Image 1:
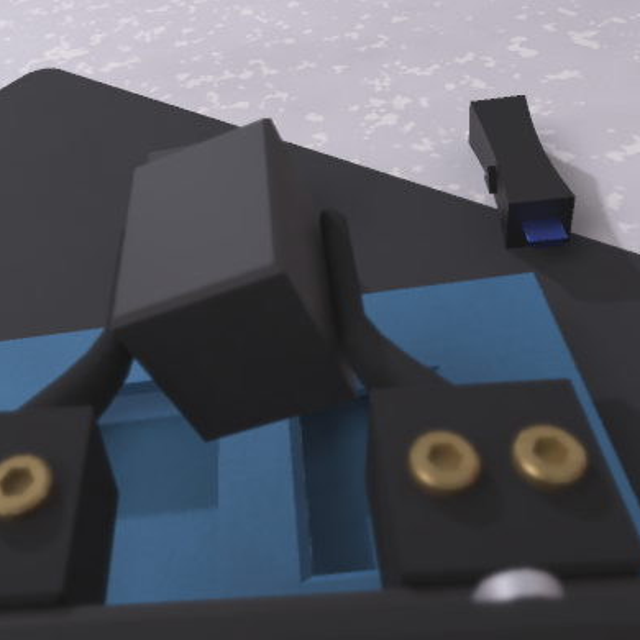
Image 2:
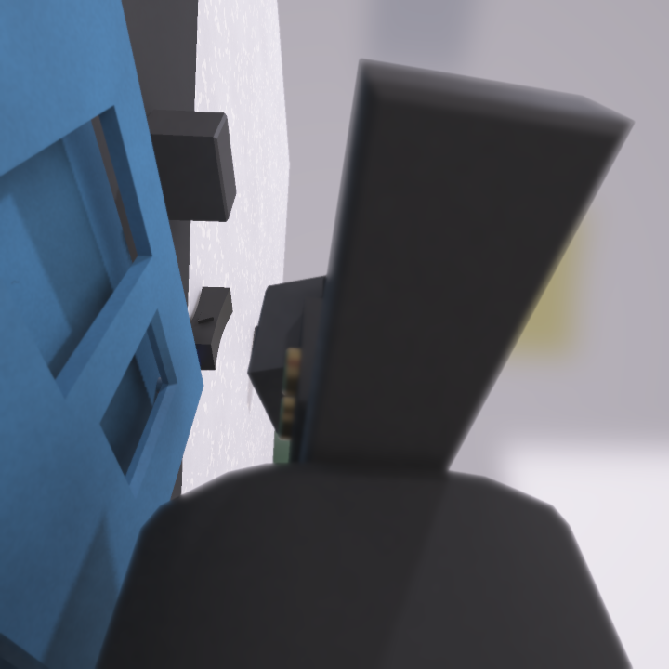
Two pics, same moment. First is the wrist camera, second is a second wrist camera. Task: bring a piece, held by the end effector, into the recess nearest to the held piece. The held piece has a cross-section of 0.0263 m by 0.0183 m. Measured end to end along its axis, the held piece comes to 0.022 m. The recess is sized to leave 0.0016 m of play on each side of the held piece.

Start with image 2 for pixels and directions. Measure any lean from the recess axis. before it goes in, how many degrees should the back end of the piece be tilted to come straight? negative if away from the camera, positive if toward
-12°

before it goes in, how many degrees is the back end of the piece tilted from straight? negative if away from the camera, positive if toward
+12°

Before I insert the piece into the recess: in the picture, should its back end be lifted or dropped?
Dropped

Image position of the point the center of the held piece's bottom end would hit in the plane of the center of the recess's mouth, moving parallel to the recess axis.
[137, 355]

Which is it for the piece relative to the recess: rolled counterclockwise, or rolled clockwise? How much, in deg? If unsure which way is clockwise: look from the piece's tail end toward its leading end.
0°

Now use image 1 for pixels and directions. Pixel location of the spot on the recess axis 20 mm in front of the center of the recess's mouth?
[369, 373]

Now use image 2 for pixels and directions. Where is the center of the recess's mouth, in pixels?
[147, 399]

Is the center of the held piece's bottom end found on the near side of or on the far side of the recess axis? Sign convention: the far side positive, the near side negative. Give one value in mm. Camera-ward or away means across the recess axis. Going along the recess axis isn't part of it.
-6.6

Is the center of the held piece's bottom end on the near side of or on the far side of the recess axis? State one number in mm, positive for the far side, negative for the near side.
-6.6

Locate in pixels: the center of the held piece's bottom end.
[270, 358]

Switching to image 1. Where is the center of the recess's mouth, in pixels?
[377, 463]

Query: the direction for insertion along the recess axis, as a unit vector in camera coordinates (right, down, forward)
[0.15, 0.76, 0.64]

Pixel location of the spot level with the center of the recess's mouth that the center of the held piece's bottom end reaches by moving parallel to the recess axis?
[300, 459]

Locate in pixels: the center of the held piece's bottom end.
[275, 336]

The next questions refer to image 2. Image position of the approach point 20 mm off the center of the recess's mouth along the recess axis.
[240, 400]

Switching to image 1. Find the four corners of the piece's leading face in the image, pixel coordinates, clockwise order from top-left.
[215, 287], [328, 249], [352, 398], [214, 438]

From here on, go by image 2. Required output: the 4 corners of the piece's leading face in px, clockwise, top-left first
[265, 291], [287, 347], [275, 432], [246, 373]

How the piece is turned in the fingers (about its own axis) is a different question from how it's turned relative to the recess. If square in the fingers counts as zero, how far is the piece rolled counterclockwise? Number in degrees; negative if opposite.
0

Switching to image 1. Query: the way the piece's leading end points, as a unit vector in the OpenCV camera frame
[0.40, 0.68, 0.61]

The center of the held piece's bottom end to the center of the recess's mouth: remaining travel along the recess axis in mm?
26.8 mm

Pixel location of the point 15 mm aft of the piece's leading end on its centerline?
[224, 255]

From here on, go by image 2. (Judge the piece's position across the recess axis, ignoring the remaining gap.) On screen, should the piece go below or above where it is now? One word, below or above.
below

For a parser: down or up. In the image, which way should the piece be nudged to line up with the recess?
down

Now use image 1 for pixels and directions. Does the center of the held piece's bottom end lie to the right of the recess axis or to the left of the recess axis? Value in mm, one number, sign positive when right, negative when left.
-11.0

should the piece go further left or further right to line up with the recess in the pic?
further right
